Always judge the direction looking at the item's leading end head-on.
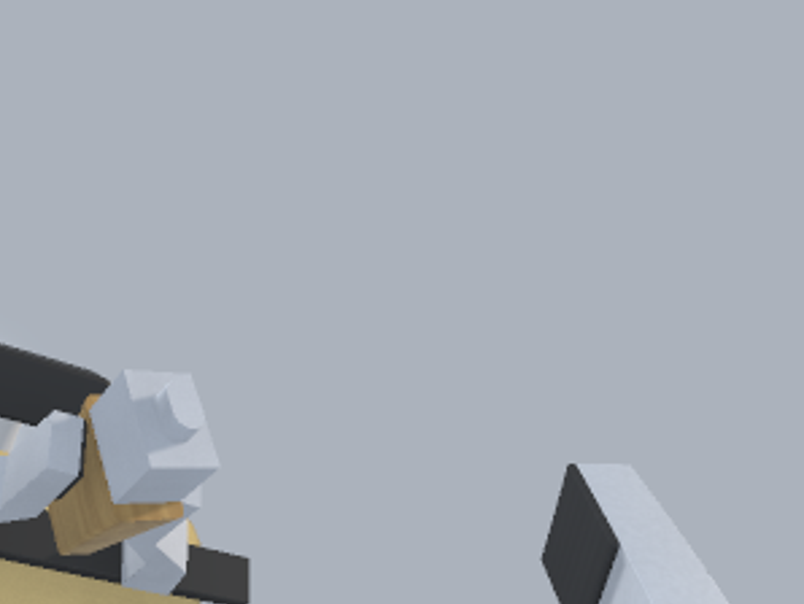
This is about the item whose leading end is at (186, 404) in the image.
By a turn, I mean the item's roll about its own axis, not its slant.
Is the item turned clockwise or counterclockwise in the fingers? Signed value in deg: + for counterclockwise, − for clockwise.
17
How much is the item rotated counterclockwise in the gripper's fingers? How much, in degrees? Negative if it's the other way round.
17
